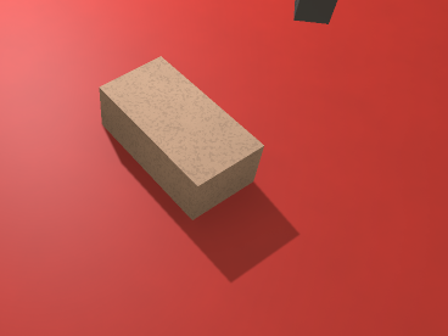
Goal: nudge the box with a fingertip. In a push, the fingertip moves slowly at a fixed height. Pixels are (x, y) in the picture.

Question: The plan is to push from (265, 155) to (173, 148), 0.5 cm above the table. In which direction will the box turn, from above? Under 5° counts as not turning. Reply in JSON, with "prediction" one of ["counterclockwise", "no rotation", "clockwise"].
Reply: {"prediction": "clockwise"}
